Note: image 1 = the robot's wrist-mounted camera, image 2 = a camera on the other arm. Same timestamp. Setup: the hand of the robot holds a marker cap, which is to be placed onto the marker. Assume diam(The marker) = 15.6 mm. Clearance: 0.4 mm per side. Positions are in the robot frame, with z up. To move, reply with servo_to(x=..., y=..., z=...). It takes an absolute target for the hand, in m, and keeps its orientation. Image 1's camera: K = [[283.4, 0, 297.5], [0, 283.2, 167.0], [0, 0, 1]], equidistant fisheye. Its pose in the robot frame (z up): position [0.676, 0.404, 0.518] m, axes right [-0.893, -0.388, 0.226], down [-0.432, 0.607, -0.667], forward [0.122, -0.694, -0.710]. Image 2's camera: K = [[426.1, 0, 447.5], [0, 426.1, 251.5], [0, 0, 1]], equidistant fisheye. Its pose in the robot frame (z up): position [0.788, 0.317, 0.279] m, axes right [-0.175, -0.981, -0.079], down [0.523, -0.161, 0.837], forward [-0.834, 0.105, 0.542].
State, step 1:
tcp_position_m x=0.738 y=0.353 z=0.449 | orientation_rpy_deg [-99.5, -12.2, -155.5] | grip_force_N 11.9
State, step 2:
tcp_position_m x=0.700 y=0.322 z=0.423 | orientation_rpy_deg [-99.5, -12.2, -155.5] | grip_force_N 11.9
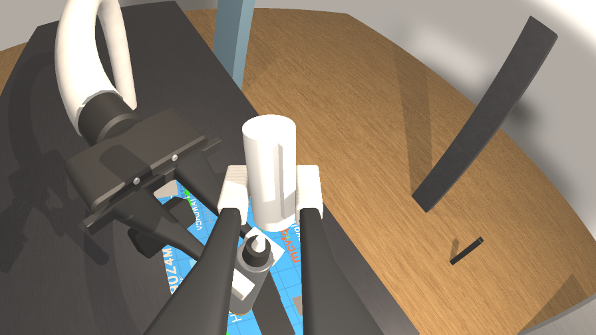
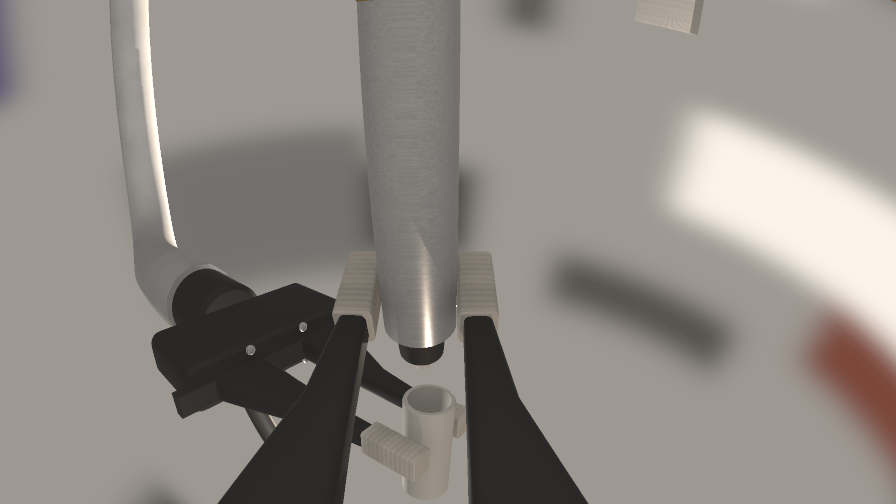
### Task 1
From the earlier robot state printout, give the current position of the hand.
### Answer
x=0.700 y=0.322 z=0.423
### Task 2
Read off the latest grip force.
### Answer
11.9 N
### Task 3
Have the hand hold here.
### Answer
servo_to(x=0.700, y=0.322, z=0.423)
